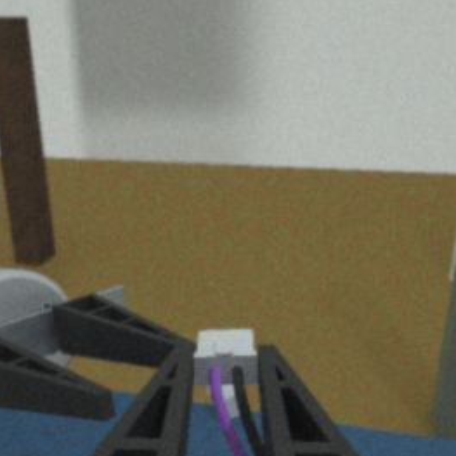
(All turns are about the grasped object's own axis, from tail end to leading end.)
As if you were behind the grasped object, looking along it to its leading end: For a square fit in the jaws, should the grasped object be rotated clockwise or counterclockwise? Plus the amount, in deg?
clockwise, 3°
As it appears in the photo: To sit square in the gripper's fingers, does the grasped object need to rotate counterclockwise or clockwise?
clockwise
